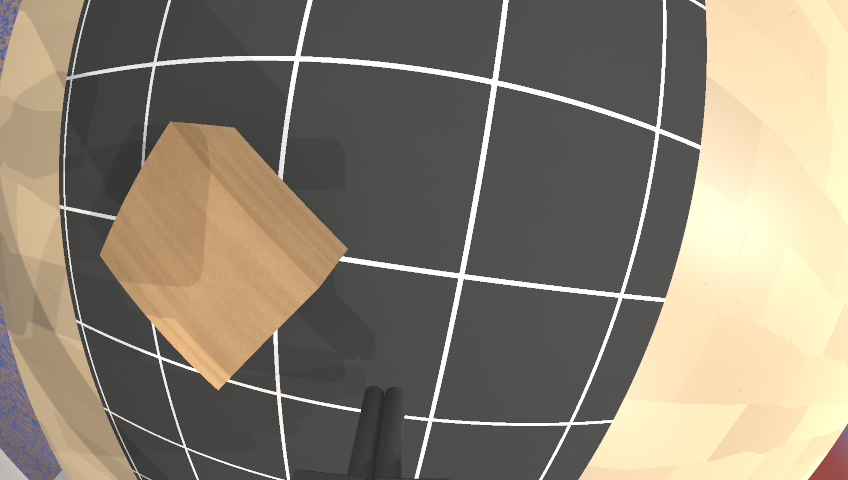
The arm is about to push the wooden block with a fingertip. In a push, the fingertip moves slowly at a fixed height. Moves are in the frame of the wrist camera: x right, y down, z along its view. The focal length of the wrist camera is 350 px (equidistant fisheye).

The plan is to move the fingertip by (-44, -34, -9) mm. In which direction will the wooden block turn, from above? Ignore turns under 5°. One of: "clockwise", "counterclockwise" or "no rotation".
clockwise

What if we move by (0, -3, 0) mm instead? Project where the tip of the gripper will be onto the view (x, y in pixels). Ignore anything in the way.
(385, 390)
